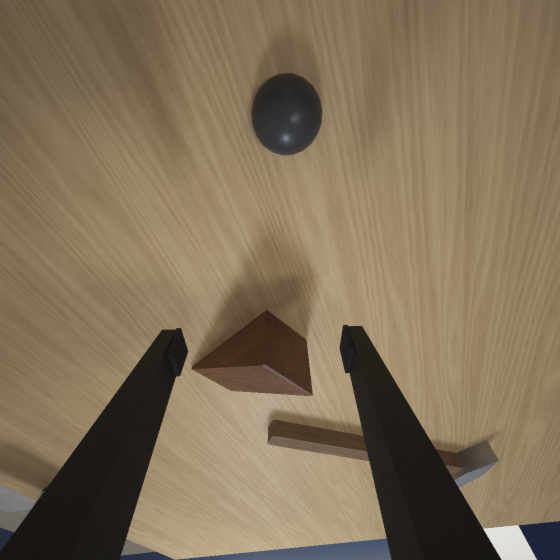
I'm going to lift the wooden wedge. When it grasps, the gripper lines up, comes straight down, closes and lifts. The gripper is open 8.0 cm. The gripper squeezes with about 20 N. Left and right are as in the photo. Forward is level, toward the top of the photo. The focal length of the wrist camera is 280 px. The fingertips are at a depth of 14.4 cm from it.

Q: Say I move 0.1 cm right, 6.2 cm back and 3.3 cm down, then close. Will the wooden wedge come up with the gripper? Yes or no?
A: No
